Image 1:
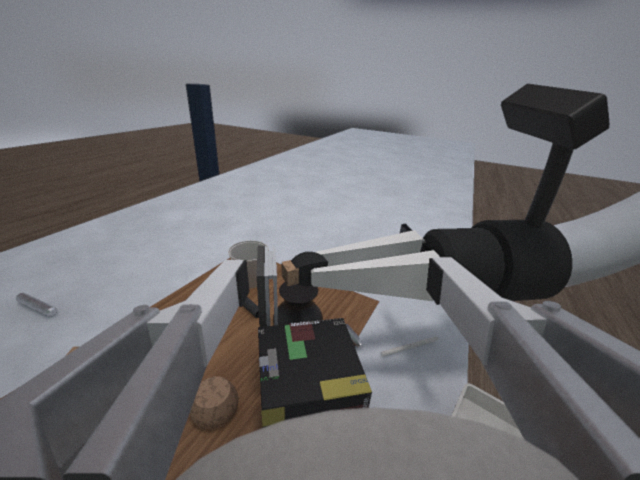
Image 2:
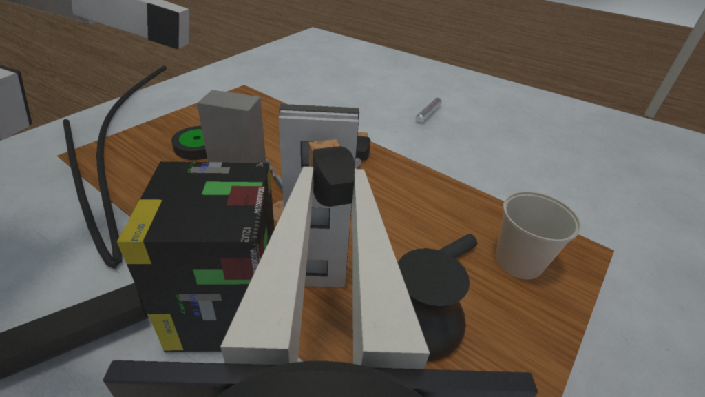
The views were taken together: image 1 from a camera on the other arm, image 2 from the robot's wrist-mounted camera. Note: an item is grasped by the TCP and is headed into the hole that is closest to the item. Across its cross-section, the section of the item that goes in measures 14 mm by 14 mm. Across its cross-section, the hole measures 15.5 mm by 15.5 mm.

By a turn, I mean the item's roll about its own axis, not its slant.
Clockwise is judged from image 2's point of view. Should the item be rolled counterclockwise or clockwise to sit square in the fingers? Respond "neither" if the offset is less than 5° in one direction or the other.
neither
